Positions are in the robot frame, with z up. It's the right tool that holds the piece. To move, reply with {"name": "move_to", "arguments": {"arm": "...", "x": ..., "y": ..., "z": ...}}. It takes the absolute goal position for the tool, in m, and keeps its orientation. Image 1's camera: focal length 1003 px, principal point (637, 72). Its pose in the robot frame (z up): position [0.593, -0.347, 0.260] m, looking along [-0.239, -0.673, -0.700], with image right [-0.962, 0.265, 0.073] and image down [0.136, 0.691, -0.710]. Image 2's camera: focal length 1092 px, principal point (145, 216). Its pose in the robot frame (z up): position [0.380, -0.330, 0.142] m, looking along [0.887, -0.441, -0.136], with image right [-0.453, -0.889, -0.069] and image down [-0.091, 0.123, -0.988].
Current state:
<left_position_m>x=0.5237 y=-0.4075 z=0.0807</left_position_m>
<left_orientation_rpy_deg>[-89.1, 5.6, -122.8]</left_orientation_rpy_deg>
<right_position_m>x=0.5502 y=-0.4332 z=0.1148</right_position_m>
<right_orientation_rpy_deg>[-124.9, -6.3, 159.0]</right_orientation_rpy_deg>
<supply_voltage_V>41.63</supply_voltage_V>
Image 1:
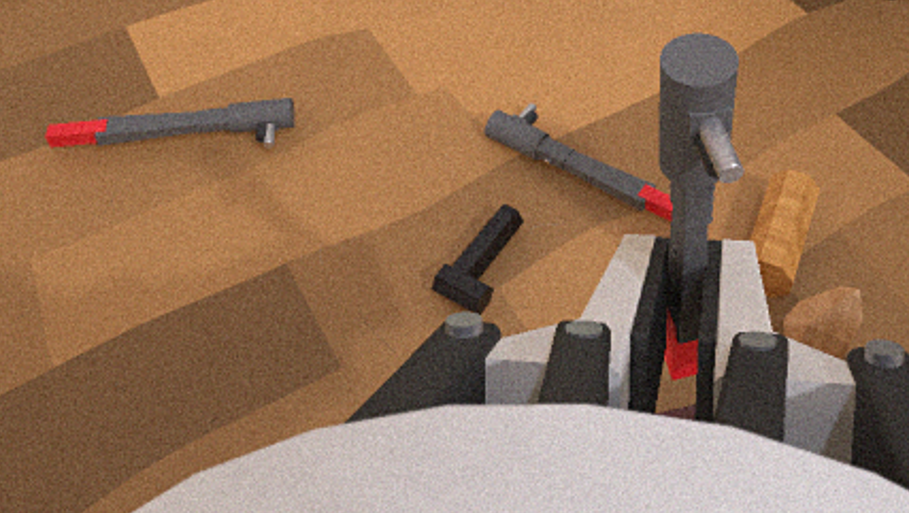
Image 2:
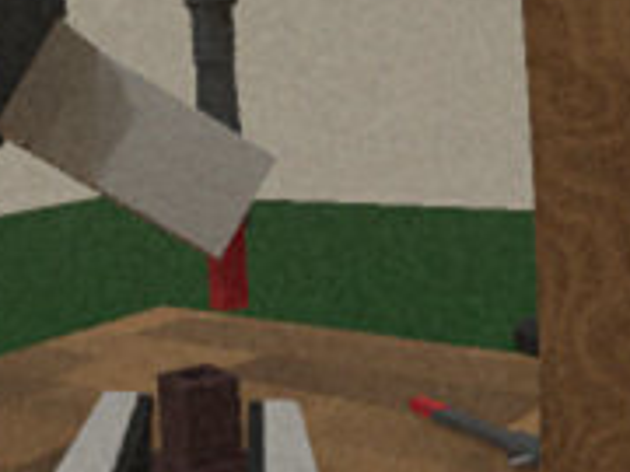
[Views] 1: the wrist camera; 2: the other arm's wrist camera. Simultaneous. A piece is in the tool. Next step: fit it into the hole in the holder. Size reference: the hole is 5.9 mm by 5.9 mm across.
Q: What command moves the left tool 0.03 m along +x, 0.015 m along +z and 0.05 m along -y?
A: {"name": "move_to", "arguments": {"arm": "left", "x": 0.5537, "y": -0.4575, "z": 0.0957}}

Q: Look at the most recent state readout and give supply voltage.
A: 41.63 V
